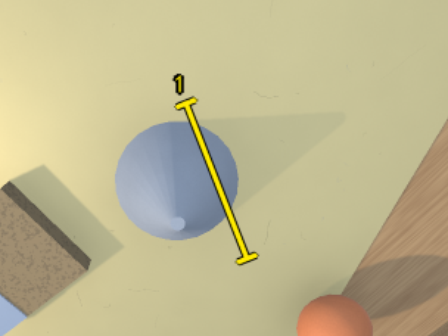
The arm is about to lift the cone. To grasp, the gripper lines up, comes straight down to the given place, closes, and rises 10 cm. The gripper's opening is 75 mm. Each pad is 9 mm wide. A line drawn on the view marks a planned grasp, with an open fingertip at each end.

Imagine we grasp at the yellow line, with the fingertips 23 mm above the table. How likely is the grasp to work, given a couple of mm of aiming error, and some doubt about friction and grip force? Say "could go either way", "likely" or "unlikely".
unlikely
